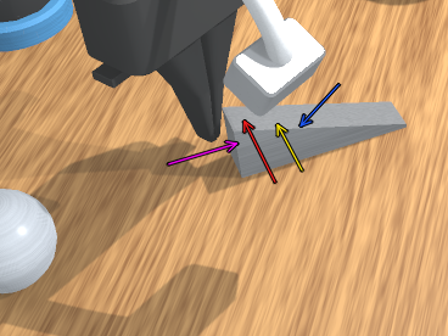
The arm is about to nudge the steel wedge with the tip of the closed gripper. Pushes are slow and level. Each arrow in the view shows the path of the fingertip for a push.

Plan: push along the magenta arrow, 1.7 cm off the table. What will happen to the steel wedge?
It slides along with almost no turn.

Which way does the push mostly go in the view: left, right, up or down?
right

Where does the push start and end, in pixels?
From [168, 164] to [236, 143]
